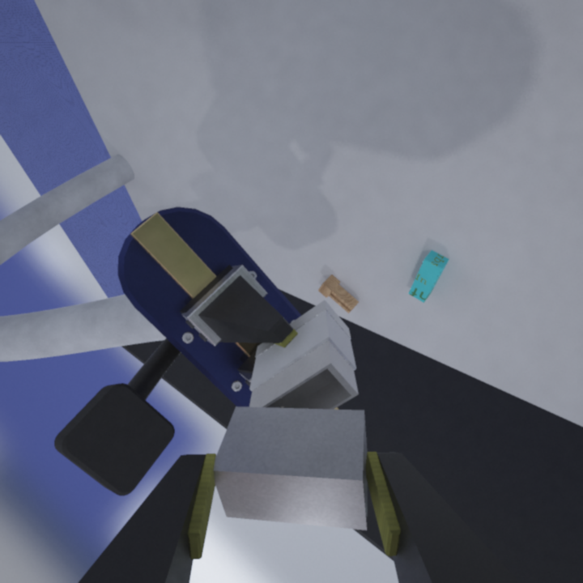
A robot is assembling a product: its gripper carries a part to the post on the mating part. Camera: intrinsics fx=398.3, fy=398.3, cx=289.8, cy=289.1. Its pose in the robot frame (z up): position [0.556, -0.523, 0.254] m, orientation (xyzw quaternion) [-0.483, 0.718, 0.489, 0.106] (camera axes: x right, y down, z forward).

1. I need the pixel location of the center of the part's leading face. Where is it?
[302, 431]
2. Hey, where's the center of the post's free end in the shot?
[301, 405]
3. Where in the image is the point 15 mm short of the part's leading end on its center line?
[292, 482]
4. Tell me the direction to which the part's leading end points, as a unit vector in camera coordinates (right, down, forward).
[0.18, -0.48, 0.86]
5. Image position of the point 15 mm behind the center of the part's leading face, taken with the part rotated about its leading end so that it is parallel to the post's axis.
[301, 478]
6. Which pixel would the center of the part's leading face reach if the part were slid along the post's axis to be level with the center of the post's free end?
[302, 415]
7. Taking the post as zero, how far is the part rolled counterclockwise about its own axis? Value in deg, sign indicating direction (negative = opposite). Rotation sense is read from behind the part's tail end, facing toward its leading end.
-31.2
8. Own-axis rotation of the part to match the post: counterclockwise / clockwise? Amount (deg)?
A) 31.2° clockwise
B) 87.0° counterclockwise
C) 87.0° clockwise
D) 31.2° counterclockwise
D
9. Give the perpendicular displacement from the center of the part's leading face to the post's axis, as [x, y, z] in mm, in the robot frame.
[2.9, -1.1, -1.1]
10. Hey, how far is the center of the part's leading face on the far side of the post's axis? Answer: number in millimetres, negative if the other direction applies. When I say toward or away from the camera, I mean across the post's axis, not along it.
3.3
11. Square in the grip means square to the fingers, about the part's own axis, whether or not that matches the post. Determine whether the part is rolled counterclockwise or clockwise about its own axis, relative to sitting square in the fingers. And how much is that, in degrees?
counterclockwise, 9.0°
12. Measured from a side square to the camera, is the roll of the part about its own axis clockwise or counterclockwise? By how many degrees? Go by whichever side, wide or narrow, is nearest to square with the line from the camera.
counterclockwise, 14.8°
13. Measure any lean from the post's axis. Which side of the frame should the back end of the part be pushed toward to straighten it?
Right
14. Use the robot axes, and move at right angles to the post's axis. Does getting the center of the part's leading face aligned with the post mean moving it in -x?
no
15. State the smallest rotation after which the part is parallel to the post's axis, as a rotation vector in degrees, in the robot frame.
[10, 1, 1]
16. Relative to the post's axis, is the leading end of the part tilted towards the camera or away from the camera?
towards
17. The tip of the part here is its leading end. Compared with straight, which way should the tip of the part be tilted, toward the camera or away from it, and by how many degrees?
Away from the camera, 6.0°
